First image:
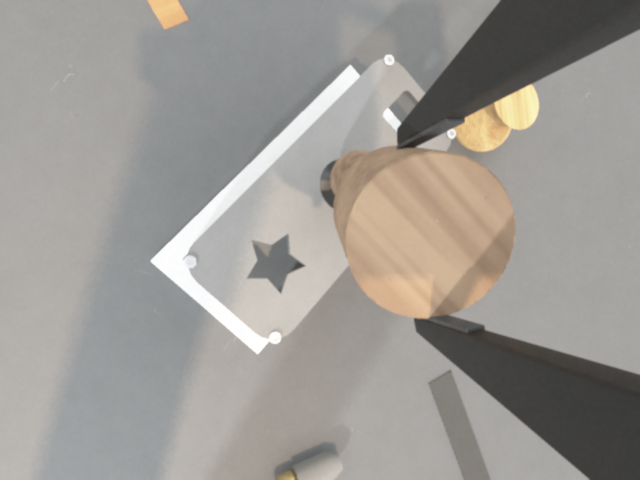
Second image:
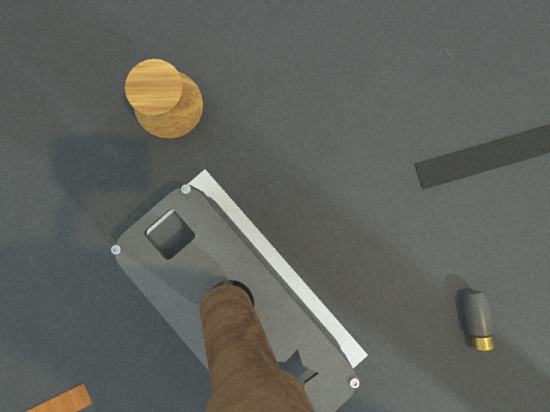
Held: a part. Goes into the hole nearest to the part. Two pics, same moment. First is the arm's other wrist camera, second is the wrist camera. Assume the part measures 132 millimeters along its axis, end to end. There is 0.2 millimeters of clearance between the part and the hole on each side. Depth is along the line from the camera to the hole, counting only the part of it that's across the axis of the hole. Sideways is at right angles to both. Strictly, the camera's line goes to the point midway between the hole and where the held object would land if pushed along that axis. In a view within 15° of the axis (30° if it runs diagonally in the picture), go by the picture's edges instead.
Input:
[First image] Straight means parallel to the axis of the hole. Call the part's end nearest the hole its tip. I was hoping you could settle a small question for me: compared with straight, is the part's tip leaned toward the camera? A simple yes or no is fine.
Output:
No
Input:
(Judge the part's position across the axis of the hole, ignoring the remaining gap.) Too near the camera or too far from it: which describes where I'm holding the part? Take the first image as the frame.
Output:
Too far from it.
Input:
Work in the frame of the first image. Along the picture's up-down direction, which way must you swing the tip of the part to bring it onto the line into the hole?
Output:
Downward
